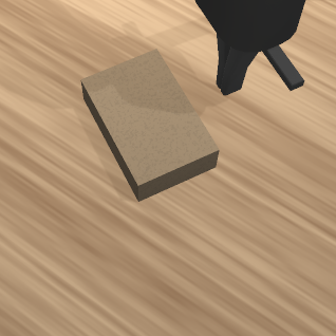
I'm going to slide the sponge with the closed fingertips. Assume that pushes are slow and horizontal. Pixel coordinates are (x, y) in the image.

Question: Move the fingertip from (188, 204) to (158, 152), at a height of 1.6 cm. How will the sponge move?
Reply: It slides along with almost no turn.
